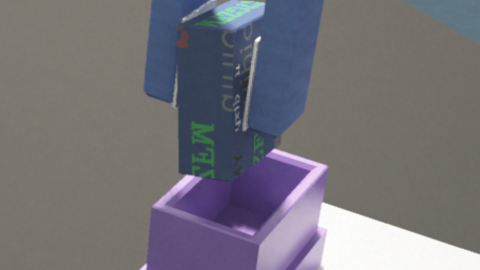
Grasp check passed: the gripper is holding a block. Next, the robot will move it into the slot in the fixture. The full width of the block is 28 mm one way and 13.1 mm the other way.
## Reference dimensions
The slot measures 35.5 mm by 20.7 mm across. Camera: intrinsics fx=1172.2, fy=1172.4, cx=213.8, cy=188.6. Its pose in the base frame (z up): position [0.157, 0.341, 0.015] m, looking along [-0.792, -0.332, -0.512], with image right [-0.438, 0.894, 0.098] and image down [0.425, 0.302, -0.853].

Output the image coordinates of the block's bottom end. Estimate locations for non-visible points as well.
(231, 159)
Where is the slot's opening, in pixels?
(243, 184)
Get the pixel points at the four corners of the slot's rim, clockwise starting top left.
(170, 204), (236, 142), (311, 167), (252, 232)
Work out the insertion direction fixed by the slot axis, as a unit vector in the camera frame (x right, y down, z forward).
[-0.10, 0.85, 0.51]
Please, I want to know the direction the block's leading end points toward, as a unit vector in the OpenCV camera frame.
[0.00, 0.93, 0.36]
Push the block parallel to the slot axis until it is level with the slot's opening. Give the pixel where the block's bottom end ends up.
(227, 192)
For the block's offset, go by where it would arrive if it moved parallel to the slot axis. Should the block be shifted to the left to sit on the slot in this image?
No
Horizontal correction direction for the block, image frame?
right
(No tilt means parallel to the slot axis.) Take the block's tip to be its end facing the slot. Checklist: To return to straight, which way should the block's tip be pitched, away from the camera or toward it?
The tip should be pitched 9° away from the camera.
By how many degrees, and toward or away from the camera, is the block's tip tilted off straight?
9 degrees, toward the camera.
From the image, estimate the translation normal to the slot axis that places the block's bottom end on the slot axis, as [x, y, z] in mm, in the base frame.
[-5.6, 1.8, 0.0]
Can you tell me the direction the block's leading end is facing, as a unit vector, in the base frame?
[0.11, 0.16, -0.98]
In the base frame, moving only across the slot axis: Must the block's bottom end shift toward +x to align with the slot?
No
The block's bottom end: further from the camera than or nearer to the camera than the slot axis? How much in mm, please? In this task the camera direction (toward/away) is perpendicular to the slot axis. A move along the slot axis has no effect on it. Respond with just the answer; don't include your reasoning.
Nearer, 4.5 mm
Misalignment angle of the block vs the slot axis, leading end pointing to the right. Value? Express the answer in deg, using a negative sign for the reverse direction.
6
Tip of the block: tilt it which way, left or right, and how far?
6° to the left
